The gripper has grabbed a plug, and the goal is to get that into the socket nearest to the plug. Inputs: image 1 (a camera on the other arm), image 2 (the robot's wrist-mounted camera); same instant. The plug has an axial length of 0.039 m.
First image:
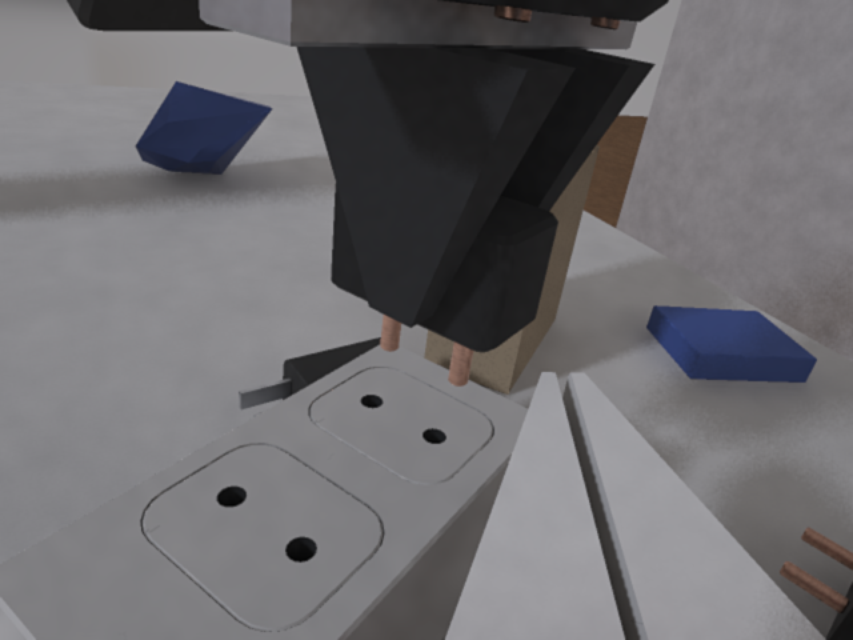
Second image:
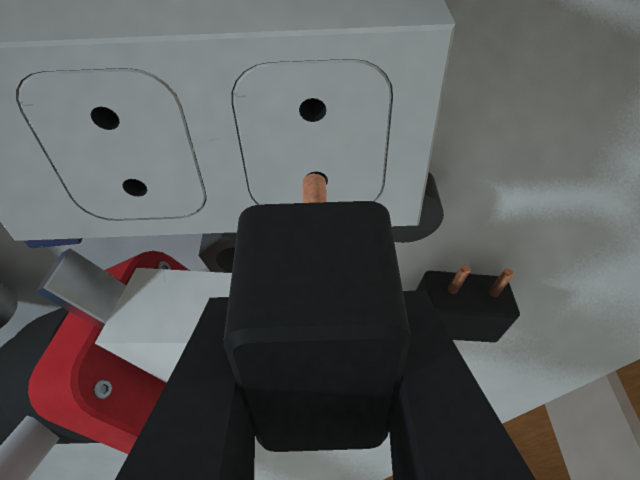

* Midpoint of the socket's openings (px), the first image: (402, 418)
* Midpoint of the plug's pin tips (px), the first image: (422, 364)
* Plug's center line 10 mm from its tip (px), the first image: (427, 325)
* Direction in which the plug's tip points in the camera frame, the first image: [-0.12, 0.87, 0.48]
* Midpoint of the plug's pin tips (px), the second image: (315, 216)
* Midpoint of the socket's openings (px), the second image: (314, 147)
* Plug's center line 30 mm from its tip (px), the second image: (319, 351)
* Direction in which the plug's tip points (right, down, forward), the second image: [-0.03, -0.75, 0.67]
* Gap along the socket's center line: 17 mm
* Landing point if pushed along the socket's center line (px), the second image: (314, 161)
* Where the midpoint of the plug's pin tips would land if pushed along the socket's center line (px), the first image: (413, 425)

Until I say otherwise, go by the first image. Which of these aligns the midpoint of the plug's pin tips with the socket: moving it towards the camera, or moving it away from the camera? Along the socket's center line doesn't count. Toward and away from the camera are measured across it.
Away

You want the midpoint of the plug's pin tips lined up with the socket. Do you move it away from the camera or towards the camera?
Away

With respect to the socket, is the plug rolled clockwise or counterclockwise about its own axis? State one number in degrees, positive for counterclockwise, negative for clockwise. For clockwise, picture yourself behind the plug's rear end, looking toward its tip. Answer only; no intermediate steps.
0

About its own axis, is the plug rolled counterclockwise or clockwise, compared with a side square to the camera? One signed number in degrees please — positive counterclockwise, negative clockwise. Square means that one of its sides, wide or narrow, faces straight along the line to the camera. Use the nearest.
-32
